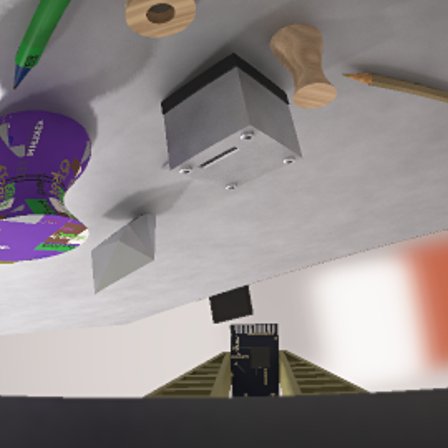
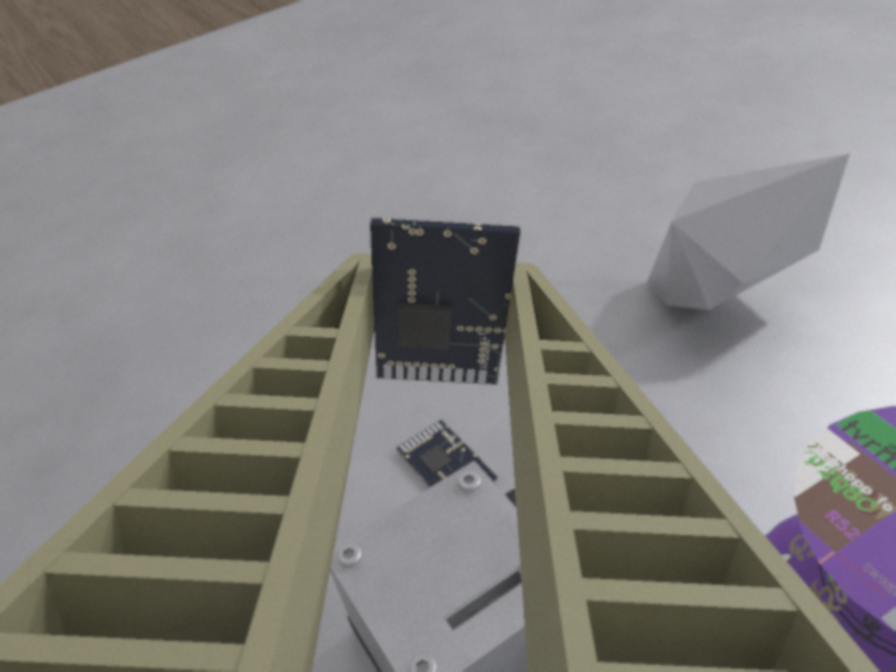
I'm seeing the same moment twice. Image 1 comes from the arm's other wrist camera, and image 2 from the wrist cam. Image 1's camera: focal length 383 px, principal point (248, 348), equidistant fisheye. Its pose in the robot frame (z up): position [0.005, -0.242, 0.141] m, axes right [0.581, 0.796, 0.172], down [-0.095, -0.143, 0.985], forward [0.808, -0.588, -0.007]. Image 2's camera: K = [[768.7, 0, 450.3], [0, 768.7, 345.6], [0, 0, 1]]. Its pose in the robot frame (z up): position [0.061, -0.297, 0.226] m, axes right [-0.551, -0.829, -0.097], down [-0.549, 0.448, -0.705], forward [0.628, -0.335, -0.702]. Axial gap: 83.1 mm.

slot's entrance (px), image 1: (218, 158)
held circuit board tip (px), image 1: (254, 324)
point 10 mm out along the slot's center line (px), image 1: (221, 175)
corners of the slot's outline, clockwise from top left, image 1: (199, 166), (233, 147), (238, 149), (203, 168)
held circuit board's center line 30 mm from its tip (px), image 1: (255, 393)
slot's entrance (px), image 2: (485, 597)
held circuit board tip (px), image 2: (436, 378)
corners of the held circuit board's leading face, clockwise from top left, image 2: (376, 371), (497, 378), (497, 385), (376, 379)
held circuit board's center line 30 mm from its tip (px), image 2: (444, 248)
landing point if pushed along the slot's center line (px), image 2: (473, 605)
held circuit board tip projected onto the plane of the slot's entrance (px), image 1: (223, 155)
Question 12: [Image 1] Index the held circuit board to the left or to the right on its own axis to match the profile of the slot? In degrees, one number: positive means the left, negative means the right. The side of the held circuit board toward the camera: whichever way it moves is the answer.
36
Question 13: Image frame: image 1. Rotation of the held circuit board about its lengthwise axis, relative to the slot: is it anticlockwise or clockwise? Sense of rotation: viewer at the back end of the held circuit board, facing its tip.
clockwise
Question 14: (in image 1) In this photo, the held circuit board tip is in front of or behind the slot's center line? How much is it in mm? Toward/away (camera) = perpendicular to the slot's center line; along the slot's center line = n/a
in front, 1.9 mm
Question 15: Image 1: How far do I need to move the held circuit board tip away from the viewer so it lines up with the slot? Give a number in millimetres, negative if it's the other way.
1.9
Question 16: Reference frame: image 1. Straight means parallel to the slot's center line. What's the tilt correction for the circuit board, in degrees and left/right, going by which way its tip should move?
8° left
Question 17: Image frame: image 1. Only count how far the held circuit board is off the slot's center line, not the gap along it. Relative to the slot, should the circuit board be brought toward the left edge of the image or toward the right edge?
It should be brought toward the left edge.
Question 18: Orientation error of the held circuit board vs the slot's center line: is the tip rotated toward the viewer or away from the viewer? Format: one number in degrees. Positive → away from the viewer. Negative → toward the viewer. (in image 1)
4
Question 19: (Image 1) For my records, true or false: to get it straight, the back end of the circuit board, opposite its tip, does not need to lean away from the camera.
False
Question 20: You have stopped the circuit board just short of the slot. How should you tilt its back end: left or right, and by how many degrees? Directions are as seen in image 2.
Left, 8°
